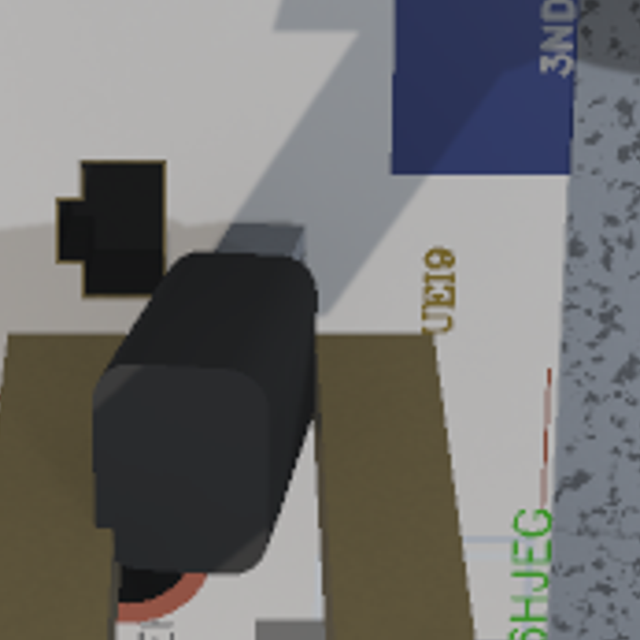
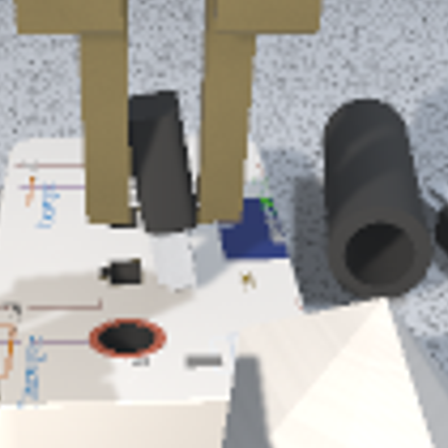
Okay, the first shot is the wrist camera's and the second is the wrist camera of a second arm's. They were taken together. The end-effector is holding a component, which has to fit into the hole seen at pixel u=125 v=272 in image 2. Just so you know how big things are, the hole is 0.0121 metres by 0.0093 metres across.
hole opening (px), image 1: (123, 230)
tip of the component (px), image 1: (268, 286)
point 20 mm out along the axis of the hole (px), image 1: (111, 299)
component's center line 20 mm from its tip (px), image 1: (232, 362)
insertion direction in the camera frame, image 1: [0.00, -0.27, 0.96]
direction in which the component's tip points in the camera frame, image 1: [0.17, -0.28, 0.95]
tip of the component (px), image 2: (181, 276)
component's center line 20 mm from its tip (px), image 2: (167, 198)
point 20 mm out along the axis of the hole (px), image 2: (123, 193)
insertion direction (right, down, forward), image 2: [-0.03, 0.88, 0.47]
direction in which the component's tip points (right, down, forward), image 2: [0.14, 0.86, 0.49]
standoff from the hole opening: 1.1 mm
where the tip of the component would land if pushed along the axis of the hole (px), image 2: (181, 280)
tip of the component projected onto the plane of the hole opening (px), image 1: (268, 282)
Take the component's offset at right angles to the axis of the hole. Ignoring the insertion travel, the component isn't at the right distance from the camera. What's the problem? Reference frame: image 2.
It's too close to the camera.
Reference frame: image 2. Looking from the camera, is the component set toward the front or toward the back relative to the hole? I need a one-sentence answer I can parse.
It is set toward the front.
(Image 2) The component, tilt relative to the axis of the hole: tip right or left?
right
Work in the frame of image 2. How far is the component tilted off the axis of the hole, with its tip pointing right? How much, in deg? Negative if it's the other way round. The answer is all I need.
+10
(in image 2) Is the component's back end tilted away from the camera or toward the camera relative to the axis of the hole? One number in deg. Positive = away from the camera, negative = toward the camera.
-1
